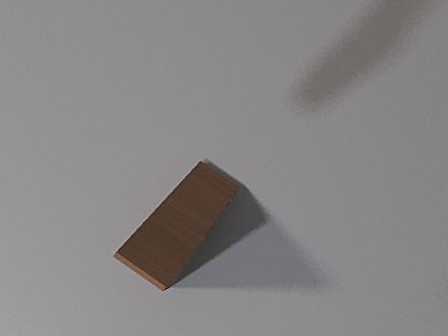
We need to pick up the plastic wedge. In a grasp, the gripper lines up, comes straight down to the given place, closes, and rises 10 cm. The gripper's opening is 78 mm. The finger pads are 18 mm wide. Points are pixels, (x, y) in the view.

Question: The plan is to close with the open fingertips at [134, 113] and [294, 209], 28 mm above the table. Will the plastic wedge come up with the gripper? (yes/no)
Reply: no
